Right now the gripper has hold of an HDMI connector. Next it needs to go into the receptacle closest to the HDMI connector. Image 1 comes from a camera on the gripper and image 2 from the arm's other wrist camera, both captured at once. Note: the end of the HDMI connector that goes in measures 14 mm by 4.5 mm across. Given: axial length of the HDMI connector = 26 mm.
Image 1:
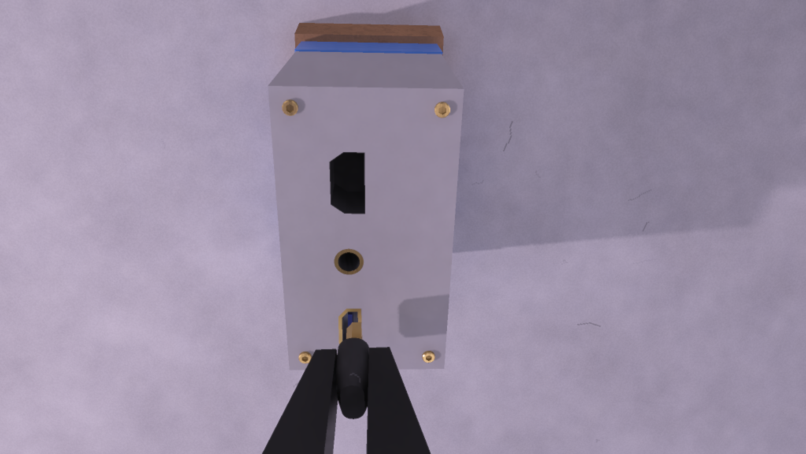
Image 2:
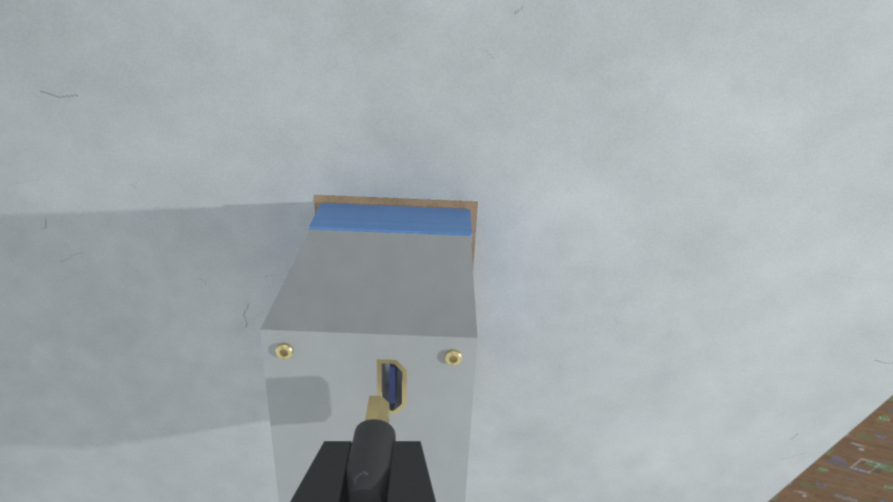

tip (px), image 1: (355, 340)

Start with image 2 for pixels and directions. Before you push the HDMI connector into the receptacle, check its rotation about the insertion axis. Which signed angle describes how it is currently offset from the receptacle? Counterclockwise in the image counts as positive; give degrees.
+2.4°

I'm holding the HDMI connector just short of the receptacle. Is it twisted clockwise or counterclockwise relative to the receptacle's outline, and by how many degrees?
Counterclockwise, 2.4 degrees.
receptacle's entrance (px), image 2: (391, 387)
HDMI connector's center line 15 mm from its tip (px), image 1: (353, 373)

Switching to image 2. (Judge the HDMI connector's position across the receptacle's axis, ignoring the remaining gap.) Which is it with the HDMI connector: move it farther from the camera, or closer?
Move it closer to the camera, 2.6 mm.

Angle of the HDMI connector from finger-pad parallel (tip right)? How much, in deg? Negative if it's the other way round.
0.8
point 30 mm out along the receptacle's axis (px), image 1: (345, 396)
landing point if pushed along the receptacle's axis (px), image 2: (384, 395)
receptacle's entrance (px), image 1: (350, 330)
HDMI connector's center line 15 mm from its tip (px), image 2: (373, 466)
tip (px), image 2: (380, 418)

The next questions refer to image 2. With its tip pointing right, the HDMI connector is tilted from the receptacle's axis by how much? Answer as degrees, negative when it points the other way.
0.4
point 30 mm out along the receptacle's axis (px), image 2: (379, 481)
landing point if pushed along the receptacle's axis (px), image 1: (356, 324)
